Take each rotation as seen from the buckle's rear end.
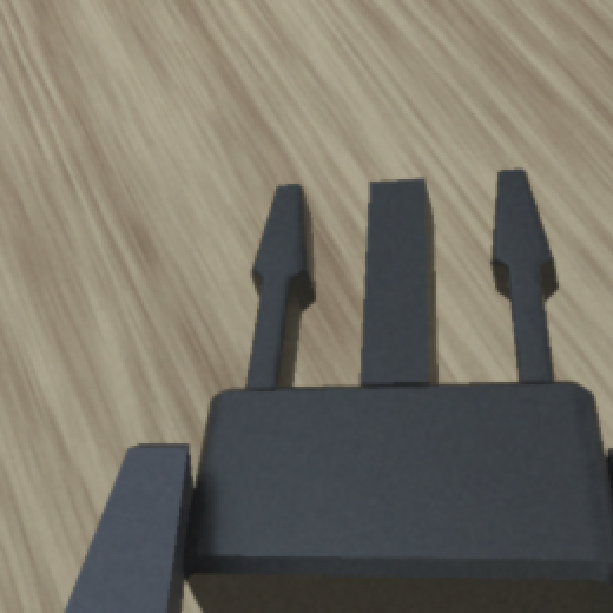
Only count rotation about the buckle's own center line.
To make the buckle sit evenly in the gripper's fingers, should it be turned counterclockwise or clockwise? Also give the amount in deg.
Clockwise, 12°
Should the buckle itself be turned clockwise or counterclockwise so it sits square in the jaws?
Clockwise
